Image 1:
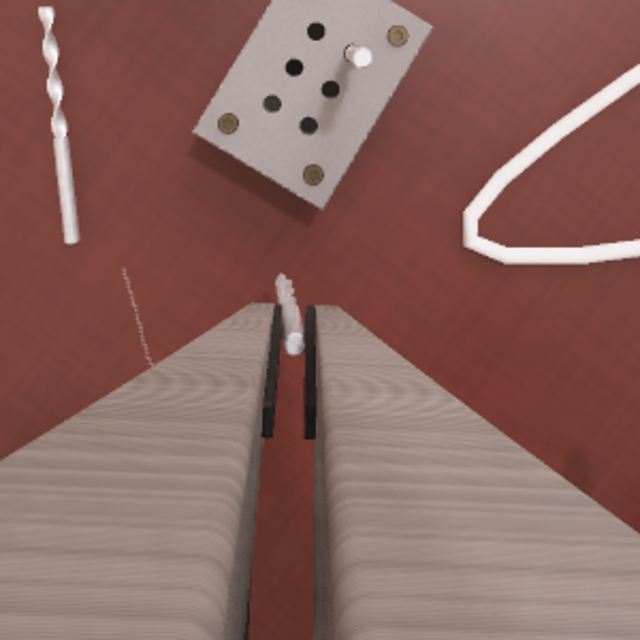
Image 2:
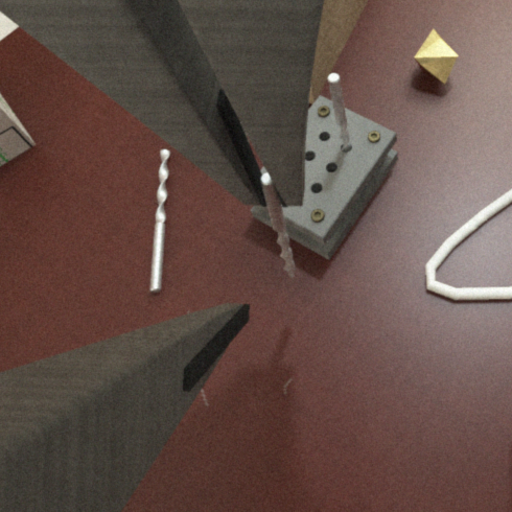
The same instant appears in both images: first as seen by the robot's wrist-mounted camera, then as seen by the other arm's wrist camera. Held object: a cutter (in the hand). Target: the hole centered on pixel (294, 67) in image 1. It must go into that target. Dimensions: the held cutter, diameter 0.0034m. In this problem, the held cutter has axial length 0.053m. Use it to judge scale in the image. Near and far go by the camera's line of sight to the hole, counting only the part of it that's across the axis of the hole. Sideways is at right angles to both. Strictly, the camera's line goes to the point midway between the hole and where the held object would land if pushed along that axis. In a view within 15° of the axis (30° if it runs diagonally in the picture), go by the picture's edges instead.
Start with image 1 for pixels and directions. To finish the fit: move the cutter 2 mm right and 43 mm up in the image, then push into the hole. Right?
Not yet. Tilt the cutter's rear end 3.3 deg left and 3.8 deg down in the image, pivoting on its leading end. Then make that move, and guide it straight in.
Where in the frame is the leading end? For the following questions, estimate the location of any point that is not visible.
[283, 281]
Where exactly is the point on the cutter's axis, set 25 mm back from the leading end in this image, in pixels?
[288, 306]
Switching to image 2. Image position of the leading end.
[290, 272]
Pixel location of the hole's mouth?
[309, 155]
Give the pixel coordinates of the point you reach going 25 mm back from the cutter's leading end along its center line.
[281, 233]
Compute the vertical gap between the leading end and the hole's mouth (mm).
6
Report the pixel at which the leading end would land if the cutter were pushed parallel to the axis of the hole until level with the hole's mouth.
[294, 279]
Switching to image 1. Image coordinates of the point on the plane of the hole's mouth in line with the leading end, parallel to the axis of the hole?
[284, 274]
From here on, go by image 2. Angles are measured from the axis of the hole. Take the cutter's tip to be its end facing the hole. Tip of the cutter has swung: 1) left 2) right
1
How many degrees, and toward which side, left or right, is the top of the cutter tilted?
4.4 degrees, right
